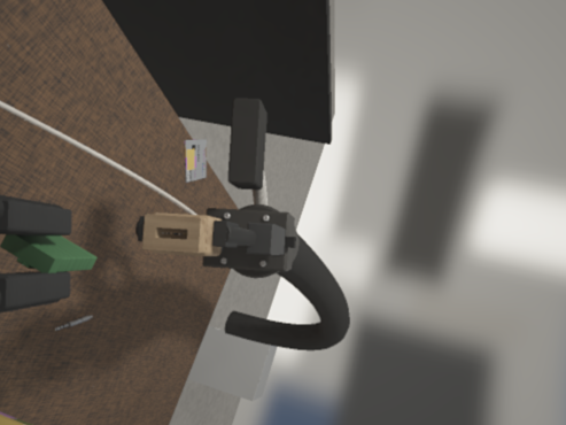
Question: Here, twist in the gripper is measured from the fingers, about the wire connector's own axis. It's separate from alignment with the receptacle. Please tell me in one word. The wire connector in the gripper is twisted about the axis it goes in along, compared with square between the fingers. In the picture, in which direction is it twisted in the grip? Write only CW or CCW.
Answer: CW
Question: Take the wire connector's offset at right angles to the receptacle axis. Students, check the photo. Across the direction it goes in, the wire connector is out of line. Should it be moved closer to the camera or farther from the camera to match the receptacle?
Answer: Closer
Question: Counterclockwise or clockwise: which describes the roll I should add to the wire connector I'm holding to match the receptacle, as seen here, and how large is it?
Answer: Counterclockwise, 24°.
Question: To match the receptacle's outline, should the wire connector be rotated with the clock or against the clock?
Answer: against
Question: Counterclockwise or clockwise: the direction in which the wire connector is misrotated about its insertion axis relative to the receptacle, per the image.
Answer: clockwise
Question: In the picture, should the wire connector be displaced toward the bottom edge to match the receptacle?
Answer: No
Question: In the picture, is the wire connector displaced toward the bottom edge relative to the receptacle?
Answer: Yes
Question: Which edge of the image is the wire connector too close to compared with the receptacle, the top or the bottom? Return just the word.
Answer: bottom
